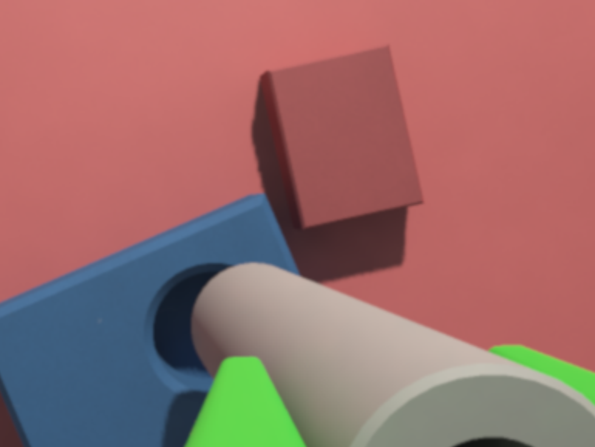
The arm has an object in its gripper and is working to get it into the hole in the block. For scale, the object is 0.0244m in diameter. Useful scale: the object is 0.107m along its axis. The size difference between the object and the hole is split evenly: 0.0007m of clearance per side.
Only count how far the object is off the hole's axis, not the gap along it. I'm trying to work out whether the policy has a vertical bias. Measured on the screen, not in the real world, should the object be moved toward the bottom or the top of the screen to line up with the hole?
Bottom

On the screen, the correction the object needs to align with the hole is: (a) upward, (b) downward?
(b) downward

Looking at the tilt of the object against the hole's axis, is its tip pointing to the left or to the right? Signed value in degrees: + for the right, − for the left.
0

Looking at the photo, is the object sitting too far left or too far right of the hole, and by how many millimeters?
Too far right, 5.7 mm

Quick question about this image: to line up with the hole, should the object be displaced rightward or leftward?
It should be displaced leftward.

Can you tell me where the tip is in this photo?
(254, 326)

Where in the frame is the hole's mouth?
(214, 333)

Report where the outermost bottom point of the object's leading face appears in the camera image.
(254, 389)

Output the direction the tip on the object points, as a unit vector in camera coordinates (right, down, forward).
[0.00, 0.00, 1.00]

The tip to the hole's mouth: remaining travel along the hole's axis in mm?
Unclear from nearly end-on: probably 13 to 34 mm. A look from the side would help.

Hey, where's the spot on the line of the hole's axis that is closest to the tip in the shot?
(224, 345)

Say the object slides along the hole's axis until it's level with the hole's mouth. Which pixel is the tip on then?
(241, 315)

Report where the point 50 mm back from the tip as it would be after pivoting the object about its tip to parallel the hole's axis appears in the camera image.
(315, 375)
